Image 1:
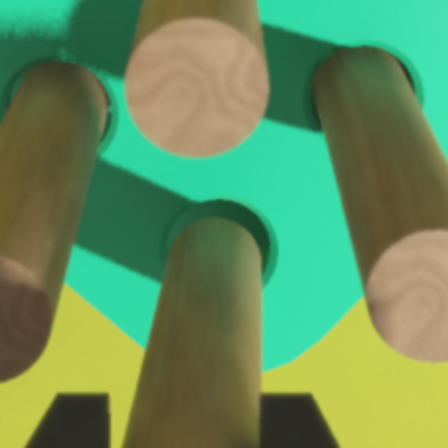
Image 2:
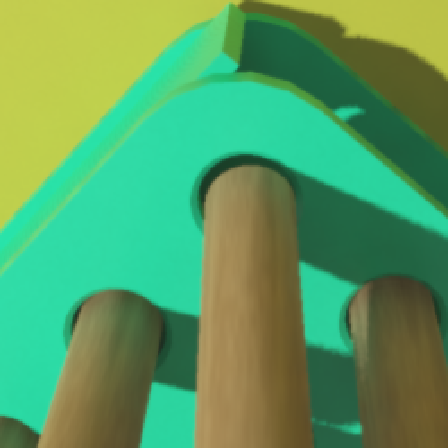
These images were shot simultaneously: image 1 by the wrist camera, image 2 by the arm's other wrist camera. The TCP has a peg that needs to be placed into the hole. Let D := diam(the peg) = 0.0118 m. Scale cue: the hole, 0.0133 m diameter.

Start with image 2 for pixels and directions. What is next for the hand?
Tilt the peg's rear end 3° left and 8° toward the camera, pivoting on its tip. Move the peg 0.8 mm away from the camera. Then slide it straight in.
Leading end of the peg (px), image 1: (214, 264)
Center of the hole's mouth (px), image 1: (218, 251)
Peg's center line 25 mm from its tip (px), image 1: (206, 332)
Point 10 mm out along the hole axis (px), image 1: (219, 286)
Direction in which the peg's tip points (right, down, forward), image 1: [0.03, 0.00, 1.00]
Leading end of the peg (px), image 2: (250, 203)
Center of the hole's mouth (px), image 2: (246, 202)
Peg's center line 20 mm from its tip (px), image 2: (251, 298)
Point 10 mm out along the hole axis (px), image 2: (244, 236)
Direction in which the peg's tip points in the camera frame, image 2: [-0.03, -0.43, 0.90]
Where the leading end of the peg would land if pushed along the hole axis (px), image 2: (250, 197)
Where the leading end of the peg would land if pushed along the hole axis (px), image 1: (214, 257)

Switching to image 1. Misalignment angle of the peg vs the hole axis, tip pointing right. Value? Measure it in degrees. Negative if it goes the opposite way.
2
